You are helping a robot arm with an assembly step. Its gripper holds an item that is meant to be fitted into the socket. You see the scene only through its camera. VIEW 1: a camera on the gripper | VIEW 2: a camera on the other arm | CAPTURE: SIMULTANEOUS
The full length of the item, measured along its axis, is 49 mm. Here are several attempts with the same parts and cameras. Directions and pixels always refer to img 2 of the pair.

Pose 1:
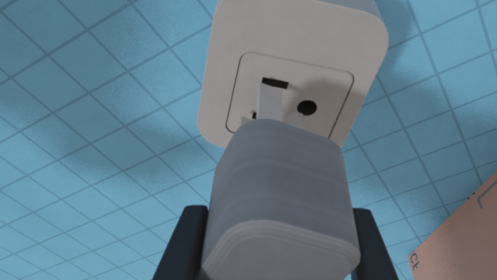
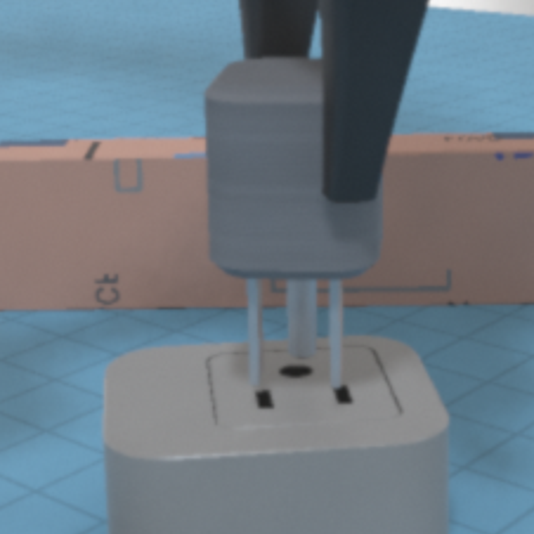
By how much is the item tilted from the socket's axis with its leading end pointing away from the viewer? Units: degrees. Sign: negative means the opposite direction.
0.1

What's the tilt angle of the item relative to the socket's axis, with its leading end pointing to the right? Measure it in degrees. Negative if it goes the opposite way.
-0.2

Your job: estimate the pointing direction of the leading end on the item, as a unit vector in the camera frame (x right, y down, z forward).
[0.02, 0.97, 0.24]

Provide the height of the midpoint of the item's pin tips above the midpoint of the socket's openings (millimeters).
4.2 mm

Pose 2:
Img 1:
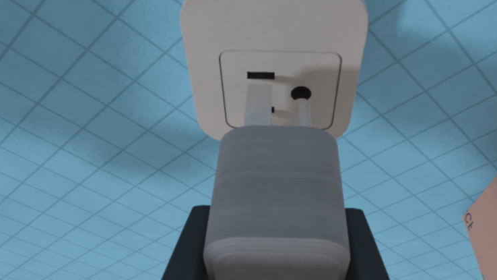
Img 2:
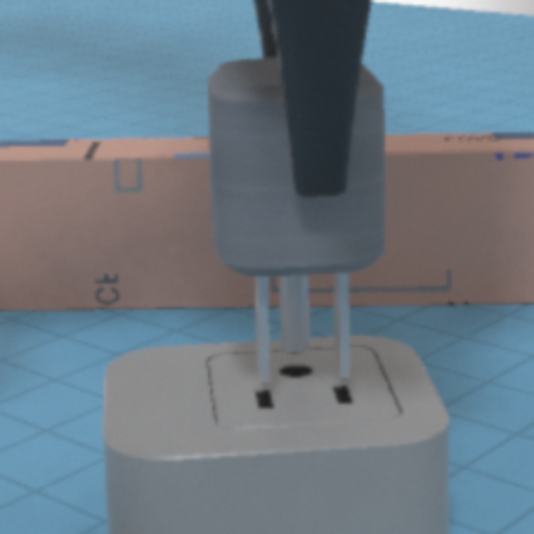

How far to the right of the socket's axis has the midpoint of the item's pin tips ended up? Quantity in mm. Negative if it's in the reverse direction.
0.0

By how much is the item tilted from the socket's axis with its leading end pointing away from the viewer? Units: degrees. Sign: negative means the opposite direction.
0.0

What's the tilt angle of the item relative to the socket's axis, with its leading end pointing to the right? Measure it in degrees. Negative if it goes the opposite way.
0.0

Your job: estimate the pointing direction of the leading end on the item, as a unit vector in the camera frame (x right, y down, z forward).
[0.02, 0.97, 0.24]

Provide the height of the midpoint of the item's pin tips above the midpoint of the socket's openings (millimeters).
3.8 mm

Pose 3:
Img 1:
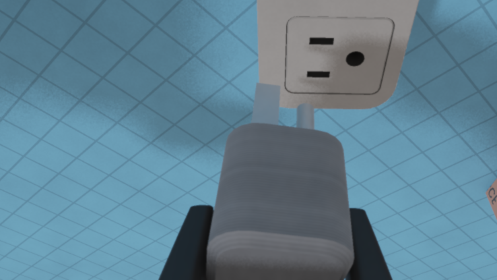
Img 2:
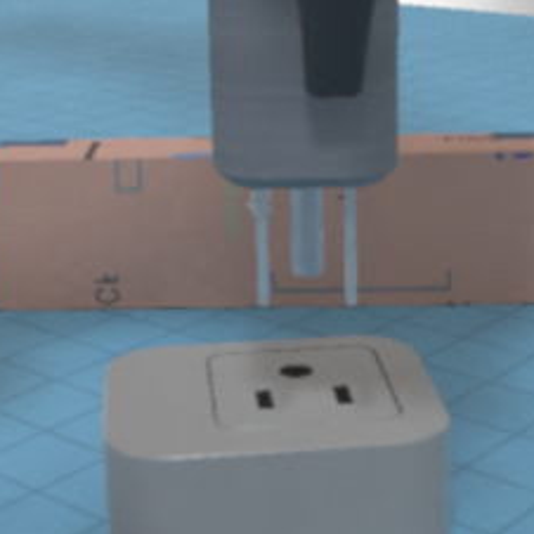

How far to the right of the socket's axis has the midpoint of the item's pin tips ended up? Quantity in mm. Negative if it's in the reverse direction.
1.5

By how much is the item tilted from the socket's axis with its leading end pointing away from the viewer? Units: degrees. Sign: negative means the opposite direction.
1.5

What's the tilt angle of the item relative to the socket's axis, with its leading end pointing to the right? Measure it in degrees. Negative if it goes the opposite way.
-0.1

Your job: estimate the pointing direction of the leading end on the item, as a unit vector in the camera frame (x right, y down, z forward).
[0.02, 0.96, 0.26]

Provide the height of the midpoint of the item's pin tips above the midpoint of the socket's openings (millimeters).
22.4 mm
